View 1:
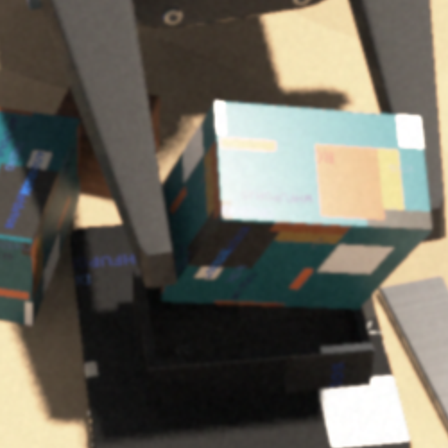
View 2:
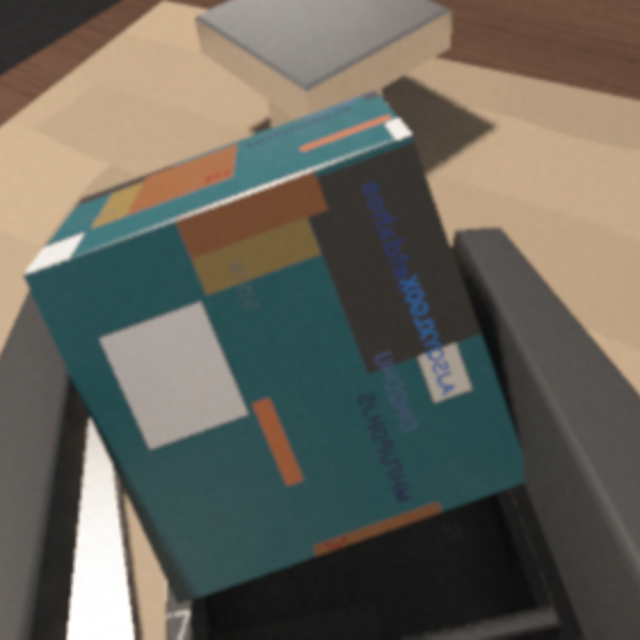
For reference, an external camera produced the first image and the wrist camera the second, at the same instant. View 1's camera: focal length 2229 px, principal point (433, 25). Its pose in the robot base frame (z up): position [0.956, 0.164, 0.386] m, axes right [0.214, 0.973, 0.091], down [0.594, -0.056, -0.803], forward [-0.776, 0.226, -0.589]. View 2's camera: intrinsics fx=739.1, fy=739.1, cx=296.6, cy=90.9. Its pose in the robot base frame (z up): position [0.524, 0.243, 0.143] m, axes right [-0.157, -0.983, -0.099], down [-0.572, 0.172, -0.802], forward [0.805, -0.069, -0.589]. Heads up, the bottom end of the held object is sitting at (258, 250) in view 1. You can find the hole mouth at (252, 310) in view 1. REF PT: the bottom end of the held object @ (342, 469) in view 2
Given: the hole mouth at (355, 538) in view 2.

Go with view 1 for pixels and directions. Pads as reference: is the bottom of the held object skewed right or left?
Left
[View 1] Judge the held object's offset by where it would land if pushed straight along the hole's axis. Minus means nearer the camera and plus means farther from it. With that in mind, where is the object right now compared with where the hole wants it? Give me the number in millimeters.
-1 mm
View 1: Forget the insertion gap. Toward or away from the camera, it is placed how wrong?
Too much toward the camera
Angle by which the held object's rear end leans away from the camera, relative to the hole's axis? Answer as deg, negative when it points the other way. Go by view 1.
-23.7
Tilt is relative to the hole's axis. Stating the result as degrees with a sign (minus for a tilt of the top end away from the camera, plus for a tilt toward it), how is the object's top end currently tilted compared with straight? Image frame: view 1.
+23.7°
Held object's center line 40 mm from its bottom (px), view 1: (313, 180)
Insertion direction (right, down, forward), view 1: [-0.09, 0.80, 0.59]
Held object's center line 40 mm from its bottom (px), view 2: (243, 221)
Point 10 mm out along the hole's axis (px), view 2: (351, 508)
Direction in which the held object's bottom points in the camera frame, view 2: [0.34, 0.92, 0.18]
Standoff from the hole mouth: 20 mm
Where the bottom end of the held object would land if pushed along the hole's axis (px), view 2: (350, 532)
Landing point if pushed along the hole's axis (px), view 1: (254, 312)
